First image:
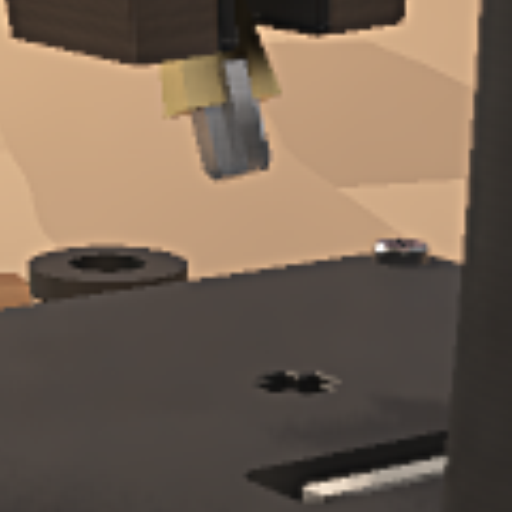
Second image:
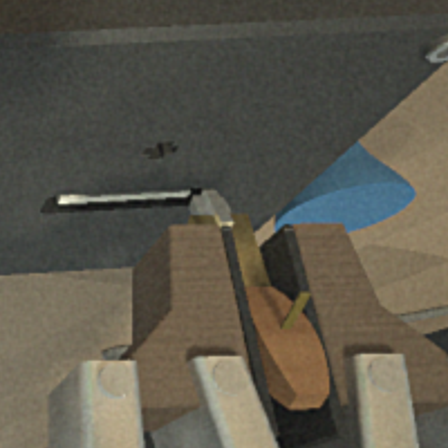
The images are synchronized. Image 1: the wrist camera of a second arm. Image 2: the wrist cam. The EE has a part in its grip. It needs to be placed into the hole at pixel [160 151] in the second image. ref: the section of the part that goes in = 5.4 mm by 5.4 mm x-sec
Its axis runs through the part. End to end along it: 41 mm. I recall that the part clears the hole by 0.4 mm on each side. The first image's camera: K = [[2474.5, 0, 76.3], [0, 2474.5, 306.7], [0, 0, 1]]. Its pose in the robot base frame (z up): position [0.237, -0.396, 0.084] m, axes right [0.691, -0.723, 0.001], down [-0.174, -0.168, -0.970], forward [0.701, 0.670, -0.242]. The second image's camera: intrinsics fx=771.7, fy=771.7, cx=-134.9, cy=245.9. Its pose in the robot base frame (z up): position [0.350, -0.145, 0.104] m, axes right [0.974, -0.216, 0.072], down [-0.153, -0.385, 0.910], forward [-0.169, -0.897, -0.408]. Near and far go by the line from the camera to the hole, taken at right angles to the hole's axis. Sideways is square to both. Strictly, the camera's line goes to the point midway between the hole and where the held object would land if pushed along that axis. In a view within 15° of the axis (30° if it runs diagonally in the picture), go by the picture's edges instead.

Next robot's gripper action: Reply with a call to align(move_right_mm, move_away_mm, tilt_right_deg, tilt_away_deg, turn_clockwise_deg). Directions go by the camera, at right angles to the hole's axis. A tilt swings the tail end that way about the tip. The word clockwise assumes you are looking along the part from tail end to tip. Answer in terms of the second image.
align(-4.9, 7.3, -7, 20, 1)
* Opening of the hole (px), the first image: (295, 382)
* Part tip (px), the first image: (240, 175)
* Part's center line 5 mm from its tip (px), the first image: (225, 114)
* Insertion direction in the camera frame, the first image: [0.00, 0.97, 0.24]
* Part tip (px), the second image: (204, 199)
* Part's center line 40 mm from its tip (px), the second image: (306, 397)
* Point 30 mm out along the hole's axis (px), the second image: (200, 301)
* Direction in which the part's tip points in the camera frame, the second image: [-0.03, -0.70, 0.71]
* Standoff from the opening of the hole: 15 mm
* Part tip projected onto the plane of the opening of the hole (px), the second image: (183, 125)
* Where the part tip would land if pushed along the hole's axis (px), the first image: (237, 355)
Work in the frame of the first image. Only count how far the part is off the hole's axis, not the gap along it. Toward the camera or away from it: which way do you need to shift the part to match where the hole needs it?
Toward
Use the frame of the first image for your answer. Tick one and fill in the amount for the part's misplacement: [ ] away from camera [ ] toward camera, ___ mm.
Away from camera, 8 mm
